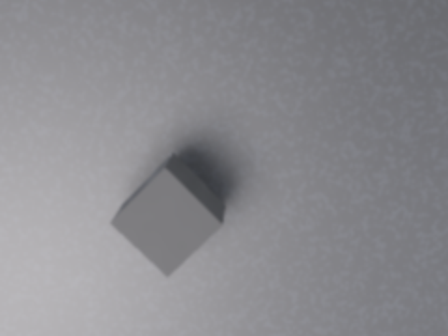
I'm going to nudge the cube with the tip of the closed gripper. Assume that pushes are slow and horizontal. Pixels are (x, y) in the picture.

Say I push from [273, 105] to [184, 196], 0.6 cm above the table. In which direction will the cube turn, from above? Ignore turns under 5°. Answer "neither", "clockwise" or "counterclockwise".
neither
